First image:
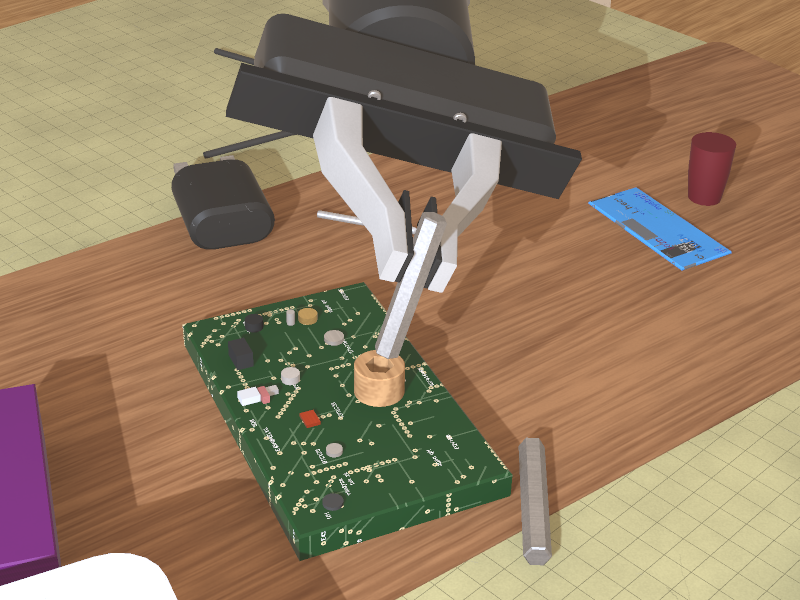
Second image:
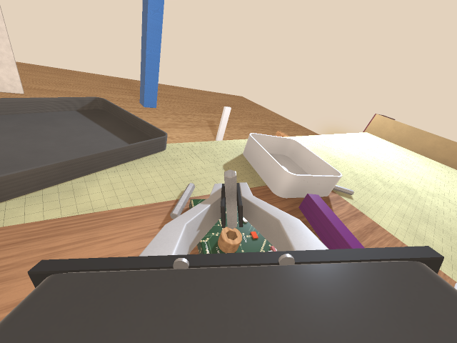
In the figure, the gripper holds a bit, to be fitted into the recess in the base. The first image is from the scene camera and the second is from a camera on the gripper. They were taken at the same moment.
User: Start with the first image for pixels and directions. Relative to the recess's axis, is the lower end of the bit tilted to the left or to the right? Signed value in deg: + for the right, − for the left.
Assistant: -17
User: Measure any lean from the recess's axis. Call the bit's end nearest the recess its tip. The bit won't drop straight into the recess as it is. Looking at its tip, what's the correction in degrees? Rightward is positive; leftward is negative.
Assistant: +17°
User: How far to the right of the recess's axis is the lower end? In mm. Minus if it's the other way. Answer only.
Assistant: 2.2
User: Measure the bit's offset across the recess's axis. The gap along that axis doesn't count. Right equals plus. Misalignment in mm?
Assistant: 2.2 mm
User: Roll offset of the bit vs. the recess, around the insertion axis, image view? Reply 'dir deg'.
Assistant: cw 17
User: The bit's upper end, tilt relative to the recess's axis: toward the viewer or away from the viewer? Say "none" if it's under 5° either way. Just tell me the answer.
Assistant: Away
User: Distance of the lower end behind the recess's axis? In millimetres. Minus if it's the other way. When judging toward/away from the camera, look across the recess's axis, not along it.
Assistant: -3.5
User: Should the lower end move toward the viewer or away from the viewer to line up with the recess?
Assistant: Away
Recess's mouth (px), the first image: [379, 364]
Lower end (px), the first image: [385, 353]
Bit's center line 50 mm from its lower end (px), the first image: [431, 228]
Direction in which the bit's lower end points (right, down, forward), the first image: [-0.31, 0.85, 0.42]
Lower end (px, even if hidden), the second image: [232, 225]
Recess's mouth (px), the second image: [231, 234]
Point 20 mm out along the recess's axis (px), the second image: [239, 218]
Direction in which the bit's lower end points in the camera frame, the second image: [0.04, 0.79, 0.61]
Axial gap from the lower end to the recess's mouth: 7.6 mm
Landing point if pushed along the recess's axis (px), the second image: [229, 231]
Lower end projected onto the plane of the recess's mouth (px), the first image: [385, 370]
